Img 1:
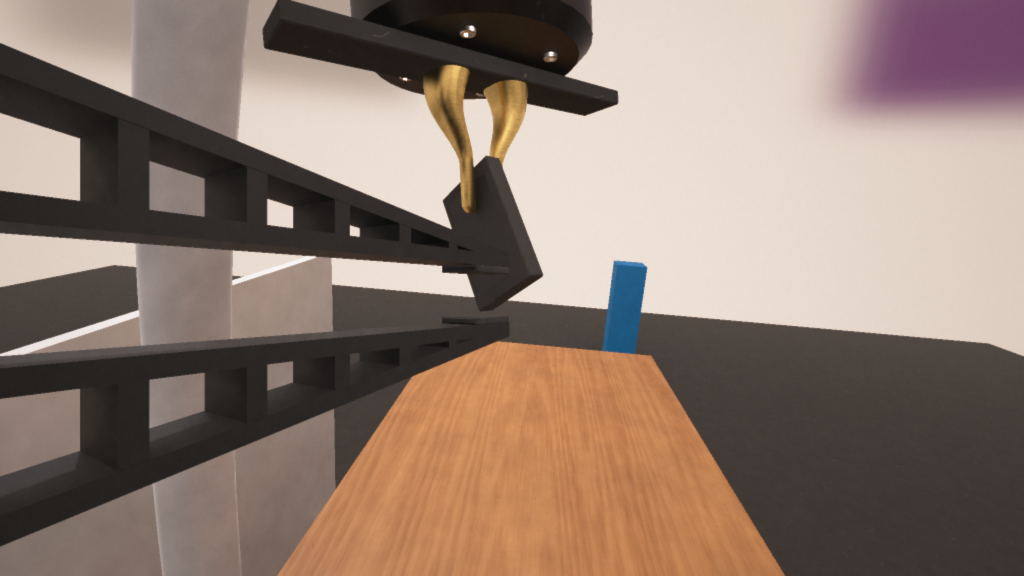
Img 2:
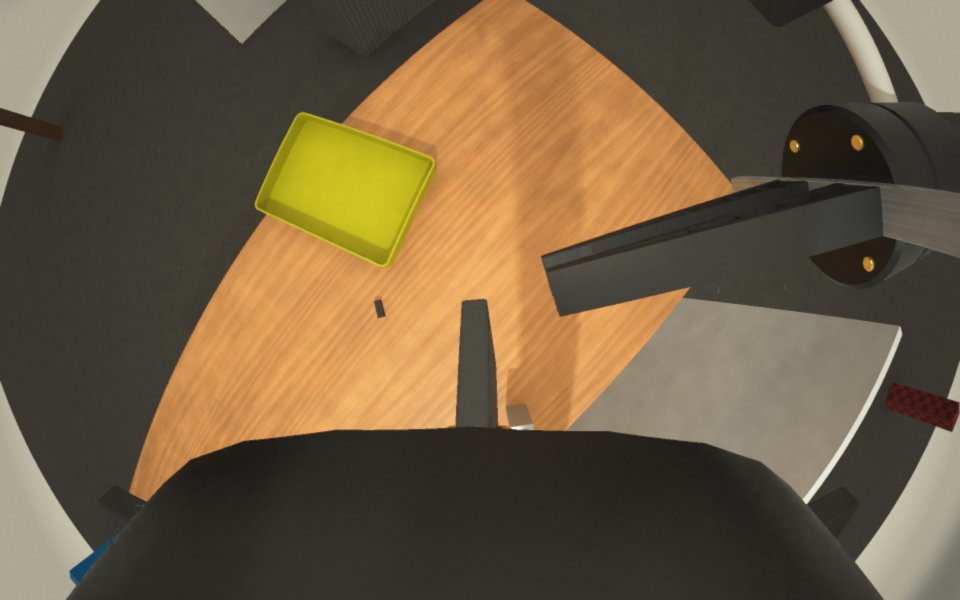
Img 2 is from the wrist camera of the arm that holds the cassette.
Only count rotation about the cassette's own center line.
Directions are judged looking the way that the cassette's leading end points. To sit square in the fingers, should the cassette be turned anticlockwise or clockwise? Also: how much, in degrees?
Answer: 7 deg clockwise
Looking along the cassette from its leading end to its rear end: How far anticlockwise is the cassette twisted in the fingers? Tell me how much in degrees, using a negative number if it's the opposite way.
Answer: -7
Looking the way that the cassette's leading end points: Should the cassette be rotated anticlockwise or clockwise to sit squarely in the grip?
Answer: clockwise
